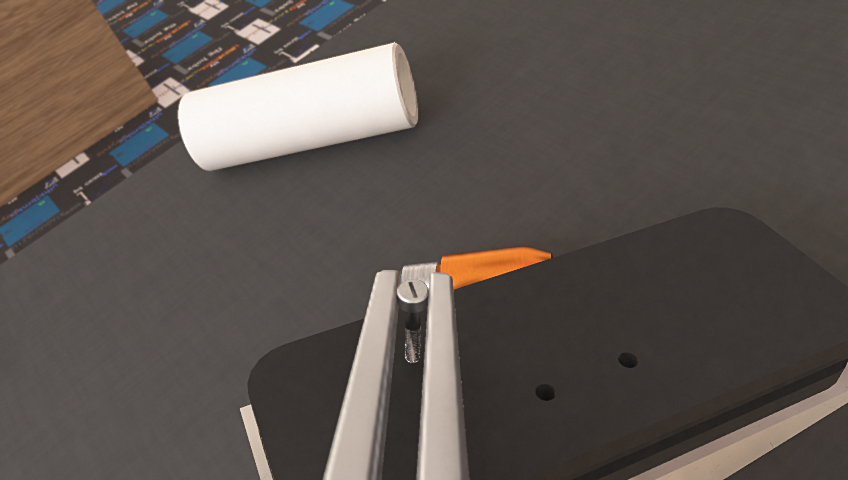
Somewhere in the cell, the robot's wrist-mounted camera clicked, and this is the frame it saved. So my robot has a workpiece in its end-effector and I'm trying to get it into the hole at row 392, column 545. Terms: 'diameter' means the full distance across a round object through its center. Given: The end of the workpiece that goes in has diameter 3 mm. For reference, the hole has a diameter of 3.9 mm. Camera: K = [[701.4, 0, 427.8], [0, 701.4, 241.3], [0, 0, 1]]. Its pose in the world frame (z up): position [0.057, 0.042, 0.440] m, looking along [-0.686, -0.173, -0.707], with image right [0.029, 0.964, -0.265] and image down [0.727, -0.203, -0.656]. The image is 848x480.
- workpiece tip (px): (412, 357)
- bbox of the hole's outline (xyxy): [535, 384, 555, 400]
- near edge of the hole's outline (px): (545, 400)
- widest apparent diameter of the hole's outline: 21 px
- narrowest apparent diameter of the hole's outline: 16 px
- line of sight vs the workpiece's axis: 36 degrees
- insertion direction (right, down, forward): [0.01, 0.76, 0.65]
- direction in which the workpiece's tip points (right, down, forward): [-0.02, 0.71, 0.70]
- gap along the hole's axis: 1.1 mm
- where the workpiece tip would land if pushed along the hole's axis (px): (412, 361)
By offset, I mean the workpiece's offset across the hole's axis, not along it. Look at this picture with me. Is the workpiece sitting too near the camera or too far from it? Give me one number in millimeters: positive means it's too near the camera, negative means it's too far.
-5.2 mm
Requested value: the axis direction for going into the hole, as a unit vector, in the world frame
[0.11, -0.26, -0.96]
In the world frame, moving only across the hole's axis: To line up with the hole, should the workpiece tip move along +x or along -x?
+x
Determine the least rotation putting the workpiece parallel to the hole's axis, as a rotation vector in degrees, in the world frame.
[1, -4, 1]
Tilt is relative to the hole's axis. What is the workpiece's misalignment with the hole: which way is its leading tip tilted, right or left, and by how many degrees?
Left, 2 degrees
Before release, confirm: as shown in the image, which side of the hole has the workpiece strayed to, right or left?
Left
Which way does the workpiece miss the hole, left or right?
left
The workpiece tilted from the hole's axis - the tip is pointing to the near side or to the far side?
far side
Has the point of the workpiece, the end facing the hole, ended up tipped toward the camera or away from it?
Away from it
